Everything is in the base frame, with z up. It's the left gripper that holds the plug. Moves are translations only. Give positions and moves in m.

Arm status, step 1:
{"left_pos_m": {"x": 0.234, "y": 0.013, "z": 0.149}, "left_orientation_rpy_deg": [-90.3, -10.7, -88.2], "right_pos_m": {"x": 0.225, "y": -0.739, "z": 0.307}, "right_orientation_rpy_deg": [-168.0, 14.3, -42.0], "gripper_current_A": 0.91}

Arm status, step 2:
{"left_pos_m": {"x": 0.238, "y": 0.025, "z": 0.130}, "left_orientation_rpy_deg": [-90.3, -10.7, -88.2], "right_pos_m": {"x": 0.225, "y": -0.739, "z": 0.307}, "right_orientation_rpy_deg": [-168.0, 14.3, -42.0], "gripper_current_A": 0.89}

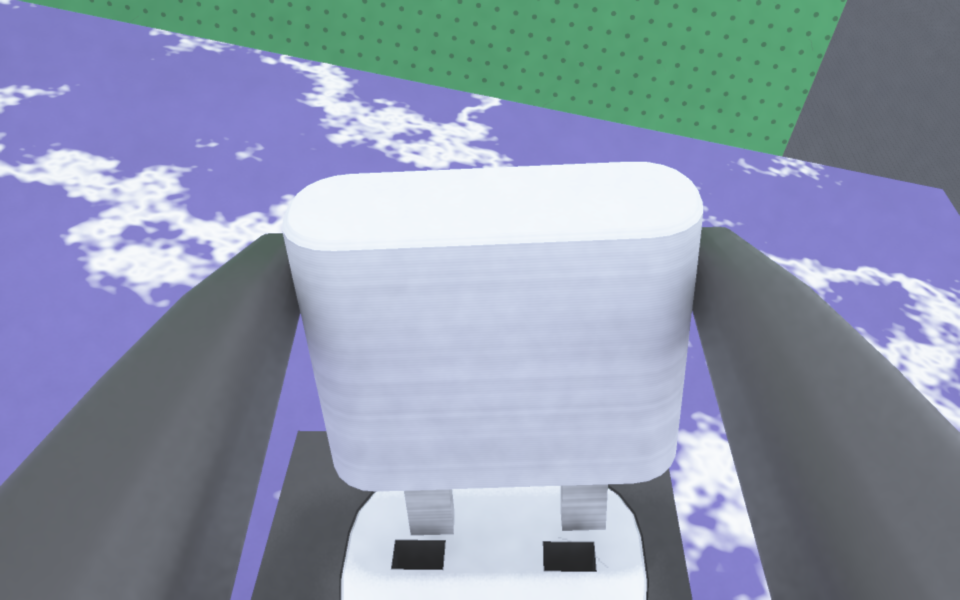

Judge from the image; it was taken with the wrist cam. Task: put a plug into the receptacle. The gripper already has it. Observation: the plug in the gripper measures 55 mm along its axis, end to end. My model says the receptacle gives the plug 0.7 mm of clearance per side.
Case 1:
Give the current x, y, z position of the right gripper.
{"x": 0.225, "y": -0.739, "z": 0.307}
